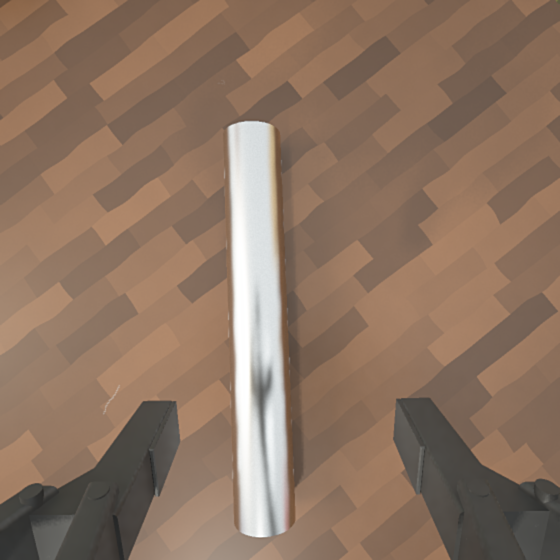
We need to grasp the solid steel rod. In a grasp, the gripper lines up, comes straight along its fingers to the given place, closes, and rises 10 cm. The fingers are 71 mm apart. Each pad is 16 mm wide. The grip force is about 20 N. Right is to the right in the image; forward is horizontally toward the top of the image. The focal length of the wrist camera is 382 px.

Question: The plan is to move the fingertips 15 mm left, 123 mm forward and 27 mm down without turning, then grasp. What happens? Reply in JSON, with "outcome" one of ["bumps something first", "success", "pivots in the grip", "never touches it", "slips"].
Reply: {"outcome": "never touches it"}

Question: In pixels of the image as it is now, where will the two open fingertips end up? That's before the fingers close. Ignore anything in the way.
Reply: (166, 107) and (333, 104)

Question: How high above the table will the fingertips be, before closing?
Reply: 41 mm

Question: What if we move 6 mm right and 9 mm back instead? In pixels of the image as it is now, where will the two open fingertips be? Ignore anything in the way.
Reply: (197, 450) and (414, 448)

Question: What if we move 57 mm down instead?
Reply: (211, 386) and (360, 385)

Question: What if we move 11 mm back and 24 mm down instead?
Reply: (194, 432) and (377, 430)
